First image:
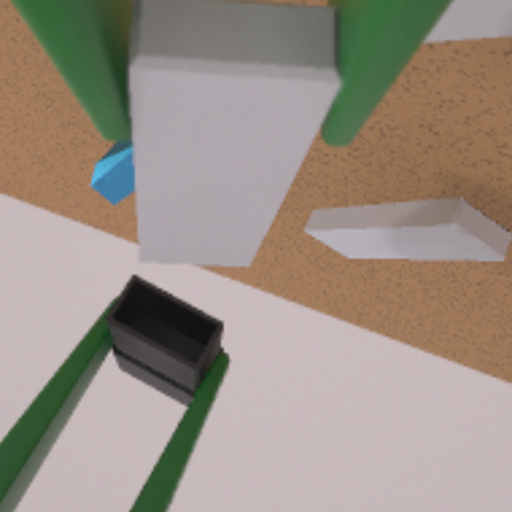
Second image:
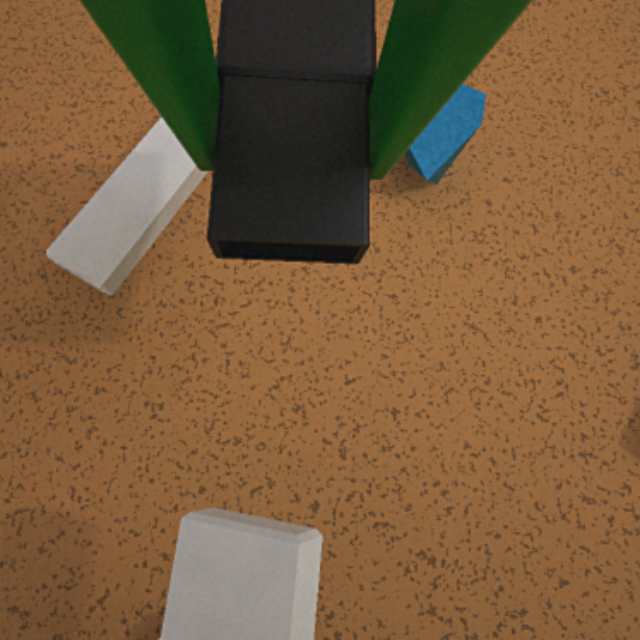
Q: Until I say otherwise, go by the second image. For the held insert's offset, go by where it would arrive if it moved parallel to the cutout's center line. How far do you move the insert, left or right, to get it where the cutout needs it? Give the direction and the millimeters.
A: 4.2 mm right

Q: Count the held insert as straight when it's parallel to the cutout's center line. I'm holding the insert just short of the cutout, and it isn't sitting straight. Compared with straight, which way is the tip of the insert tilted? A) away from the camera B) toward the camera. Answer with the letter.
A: A

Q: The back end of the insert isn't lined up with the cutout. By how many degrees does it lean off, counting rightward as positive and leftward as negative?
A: -5°

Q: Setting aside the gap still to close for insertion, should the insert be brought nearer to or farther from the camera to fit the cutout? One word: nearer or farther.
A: nearer

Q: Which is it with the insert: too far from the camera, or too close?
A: Too far from the camera, 8.3 mm.
